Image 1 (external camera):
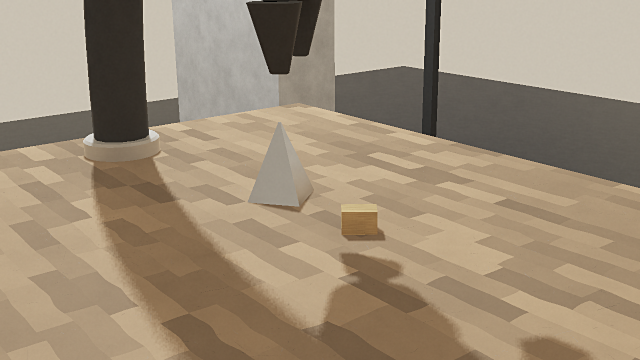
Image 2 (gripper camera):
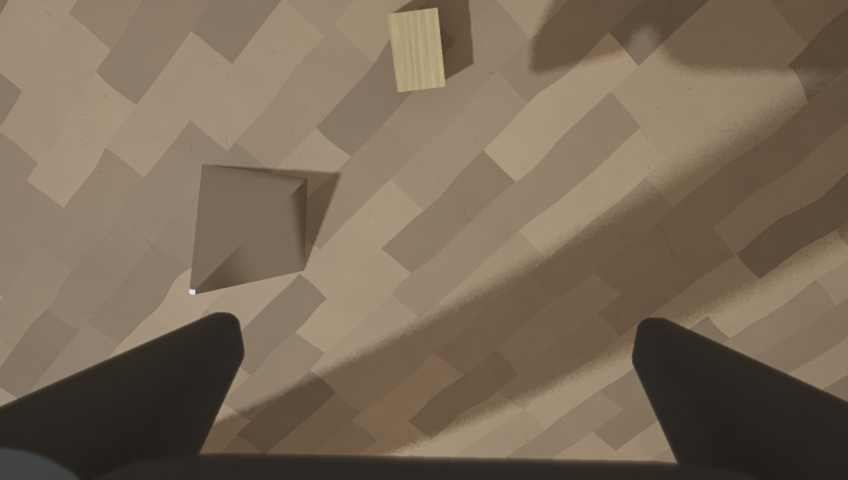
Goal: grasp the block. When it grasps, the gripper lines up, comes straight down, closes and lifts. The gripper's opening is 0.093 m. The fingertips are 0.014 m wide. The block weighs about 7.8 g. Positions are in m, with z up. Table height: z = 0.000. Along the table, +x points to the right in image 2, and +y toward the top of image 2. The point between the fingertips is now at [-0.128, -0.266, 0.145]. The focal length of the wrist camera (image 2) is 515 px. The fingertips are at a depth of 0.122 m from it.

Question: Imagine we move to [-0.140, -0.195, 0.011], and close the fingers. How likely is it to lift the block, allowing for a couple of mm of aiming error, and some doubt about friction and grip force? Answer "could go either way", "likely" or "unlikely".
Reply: likely

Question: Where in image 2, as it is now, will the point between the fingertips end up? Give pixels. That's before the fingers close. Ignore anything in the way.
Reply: [412, 9]

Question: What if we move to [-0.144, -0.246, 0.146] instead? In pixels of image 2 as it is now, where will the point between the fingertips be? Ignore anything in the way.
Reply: [364, 264]

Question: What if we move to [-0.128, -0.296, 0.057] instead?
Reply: [436, 275]

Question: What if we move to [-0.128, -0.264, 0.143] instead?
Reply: [436, 327]

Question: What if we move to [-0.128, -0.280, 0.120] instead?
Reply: [436, 328]

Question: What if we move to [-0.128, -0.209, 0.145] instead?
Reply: [439, 94]

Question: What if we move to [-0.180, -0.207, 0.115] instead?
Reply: [229, 67]
